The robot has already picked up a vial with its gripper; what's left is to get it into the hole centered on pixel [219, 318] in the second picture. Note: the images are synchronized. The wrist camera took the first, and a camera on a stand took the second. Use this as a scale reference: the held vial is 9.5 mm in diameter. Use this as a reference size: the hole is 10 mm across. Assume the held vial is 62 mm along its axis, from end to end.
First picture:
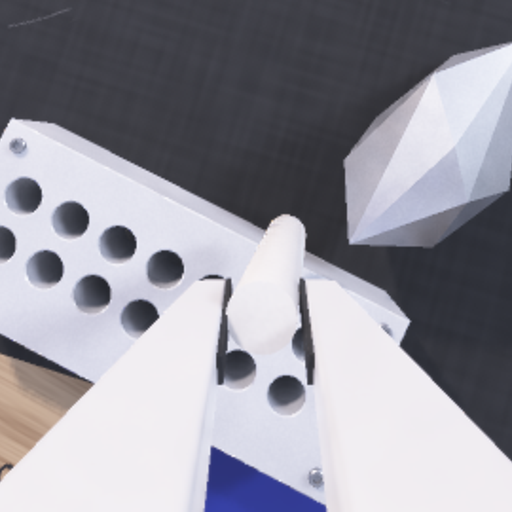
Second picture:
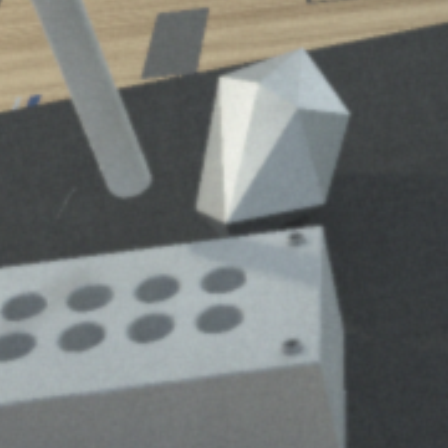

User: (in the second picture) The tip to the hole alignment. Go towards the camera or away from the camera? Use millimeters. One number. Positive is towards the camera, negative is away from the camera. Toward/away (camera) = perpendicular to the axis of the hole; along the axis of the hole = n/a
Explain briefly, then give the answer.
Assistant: The second picture: tip at (131, 185), hole at (219, 318)
The first picture: tip at (286, 234), hole at (286, 396)
Let g be the gap along the axis, d the offset away from the second picture's camera, and s the offset to the right in the second picture
s ≈ -10.4 mm
In the second picture it looks 33.1 mm out along the axis: 0.83 g + 0.56 d + 0.01 s = 33.1
In the first picture it looks -34.5 mm out along the axis: 0.4 g - 0.87 d + 0.29 s = -34.5
Solving: g = 11.9 mm, d = 41.7 mm
So: 41.7

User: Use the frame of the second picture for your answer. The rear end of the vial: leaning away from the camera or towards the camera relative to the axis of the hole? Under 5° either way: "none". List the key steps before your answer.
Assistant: If it were straight, the vial would be seen about 62° from end-on
It's seen about 60° from end-on
Its rear end leans 62 - 60 = 2° towards the camera, so its tip points away from the camera
So: none

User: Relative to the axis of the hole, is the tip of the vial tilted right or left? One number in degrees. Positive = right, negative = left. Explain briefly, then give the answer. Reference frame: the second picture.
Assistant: Tip at (131, 185)
30 mm back along its center line: (84, 68)
If it were straight, that would be at (95, 63)
The difference has a component of 12.6 px left
At about 4.9 px/mm, that's 12.6 / 4.9 = 2.6 mm
Its rear end leans asin(2.6 / 30) = 5° that way, so its tip points right
So: 5
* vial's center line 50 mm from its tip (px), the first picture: (269, 292)
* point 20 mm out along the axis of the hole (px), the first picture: (290, 437)
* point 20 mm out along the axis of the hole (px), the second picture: (198, 237)
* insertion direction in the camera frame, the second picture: [0.09, 0.79, 0.60]
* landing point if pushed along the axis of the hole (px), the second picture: (144, 231)
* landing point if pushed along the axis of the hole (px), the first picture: (284, 227)

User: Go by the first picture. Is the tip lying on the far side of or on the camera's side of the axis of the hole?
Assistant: camera's side

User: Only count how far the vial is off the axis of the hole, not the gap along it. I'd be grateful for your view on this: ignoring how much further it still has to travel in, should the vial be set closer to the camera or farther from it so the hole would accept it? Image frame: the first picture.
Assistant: farther
